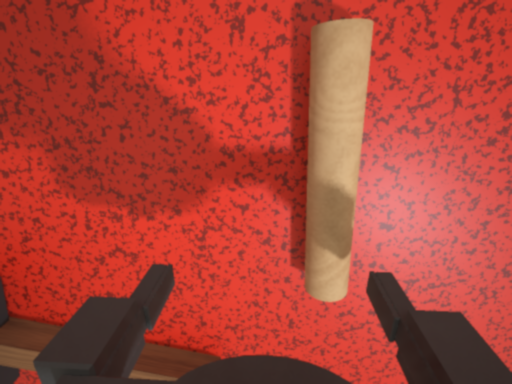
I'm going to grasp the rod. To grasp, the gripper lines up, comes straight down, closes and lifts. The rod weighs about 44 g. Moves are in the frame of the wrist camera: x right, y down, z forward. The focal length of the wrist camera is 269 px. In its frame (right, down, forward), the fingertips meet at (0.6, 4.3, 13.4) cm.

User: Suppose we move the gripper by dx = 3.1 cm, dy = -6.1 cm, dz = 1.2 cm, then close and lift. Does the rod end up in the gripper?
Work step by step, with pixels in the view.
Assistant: Open fingertips: (236, 157) and (415, 160)
Their height above the table: 0.5 cm
Way in: clear.
The fingers overlap it by 2.0 cm from their tips.
Width at the pads: 2.6 cm
Once gripped, the pads press on it head-on.
Weight: about 44 g
Center of mass: (332, 179), 0.9 cm horizontally from the middle of where it's gripped
The pads can hold that.
Answer: Yes
